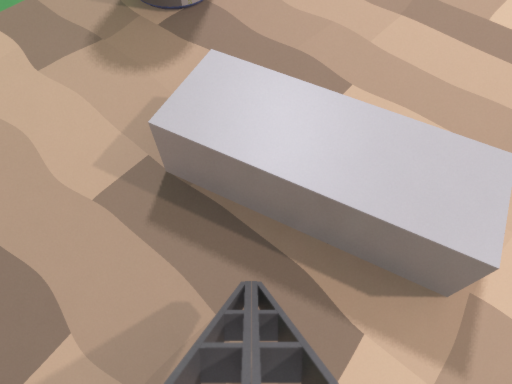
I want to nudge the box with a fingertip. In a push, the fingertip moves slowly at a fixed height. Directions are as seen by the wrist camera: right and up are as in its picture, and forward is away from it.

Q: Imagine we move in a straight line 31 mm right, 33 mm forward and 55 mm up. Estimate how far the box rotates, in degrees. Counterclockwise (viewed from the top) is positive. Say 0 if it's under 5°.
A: 0

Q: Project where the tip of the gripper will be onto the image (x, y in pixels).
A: (314, 163)

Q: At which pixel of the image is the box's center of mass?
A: (320, 163)
